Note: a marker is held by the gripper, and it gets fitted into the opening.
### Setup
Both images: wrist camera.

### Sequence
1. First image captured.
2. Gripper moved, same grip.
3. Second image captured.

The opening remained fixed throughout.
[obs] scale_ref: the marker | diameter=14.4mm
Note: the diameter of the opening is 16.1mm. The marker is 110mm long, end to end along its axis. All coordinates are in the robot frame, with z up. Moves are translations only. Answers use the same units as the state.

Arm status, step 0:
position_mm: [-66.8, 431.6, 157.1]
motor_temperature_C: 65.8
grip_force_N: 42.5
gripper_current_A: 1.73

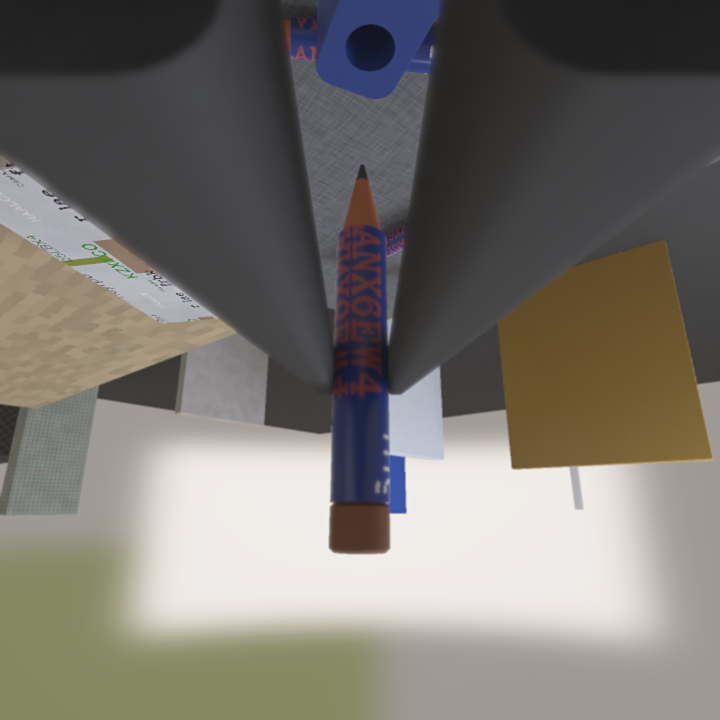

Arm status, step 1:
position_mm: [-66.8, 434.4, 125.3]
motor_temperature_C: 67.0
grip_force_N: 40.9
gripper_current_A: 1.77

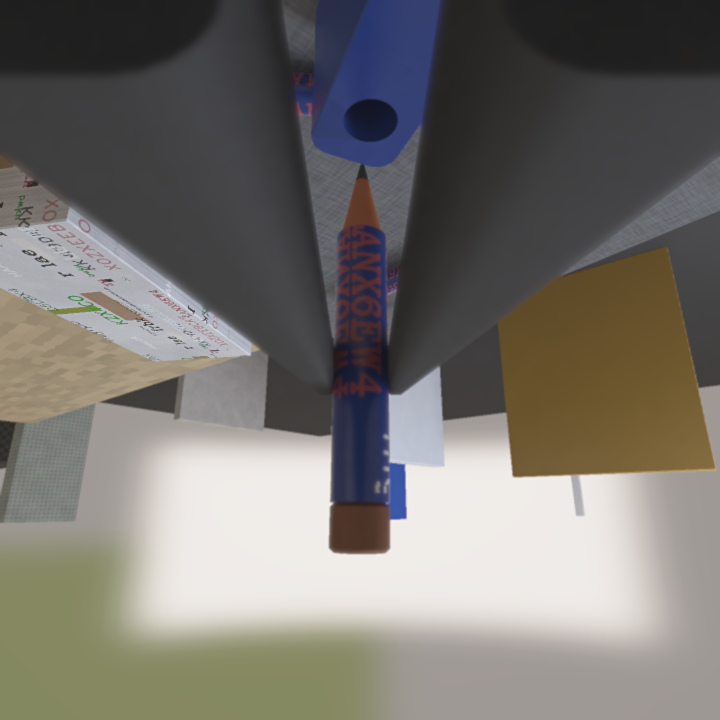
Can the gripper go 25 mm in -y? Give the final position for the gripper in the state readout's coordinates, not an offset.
[-66.8, 409.4, 125.3]
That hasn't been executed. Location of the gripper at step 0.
[-66.8, 431.6, 157.1]
